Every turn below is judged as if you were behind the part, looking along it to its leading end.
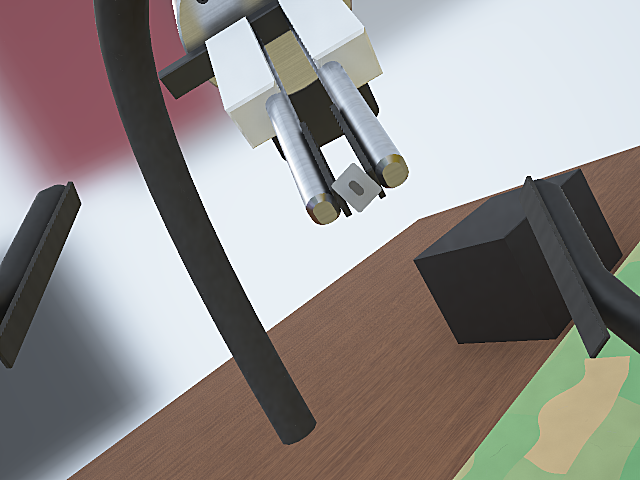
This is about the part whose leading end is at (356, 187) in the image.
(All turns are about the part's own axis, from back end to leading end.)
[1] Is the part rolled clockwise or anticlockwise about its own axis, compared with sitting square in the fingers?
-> Clockwise
